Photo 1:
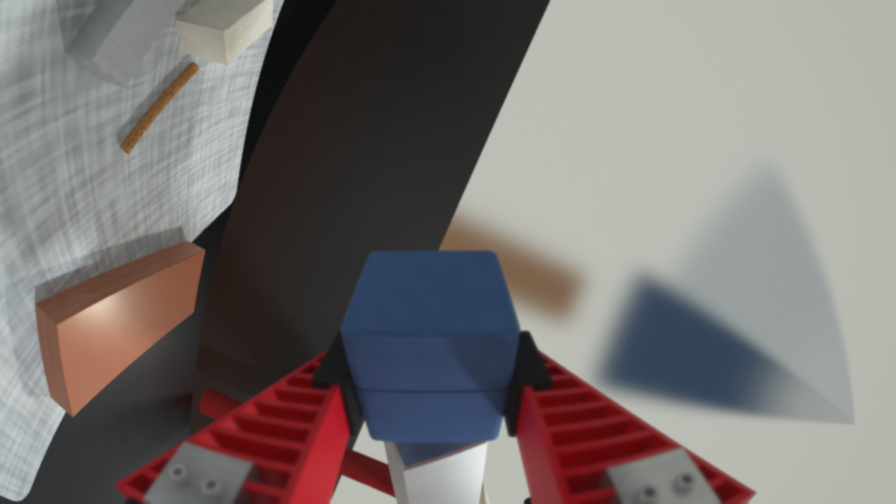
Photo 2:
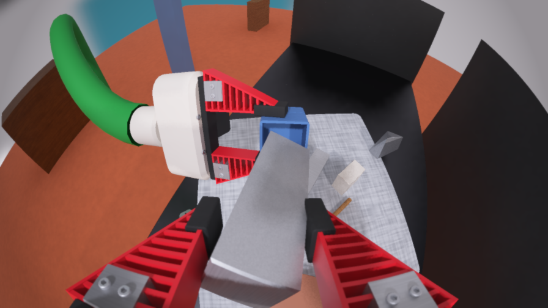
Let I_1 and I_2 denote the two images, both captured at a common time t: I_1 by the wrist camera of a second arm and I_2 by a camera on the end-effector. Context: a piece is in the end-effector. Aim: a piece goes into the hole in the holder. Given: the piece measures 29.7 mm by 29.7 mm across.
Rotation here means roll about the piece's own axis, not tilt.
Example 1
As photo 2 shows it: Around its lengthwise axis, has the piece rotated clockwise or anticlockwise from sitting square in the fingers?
Clockwise
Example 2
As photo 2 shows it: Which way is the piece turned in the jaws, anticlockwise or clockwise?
Clockwise
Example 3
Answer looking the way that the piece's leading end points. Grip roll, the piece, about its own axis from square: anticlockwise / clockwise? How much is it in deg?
23° clockwise
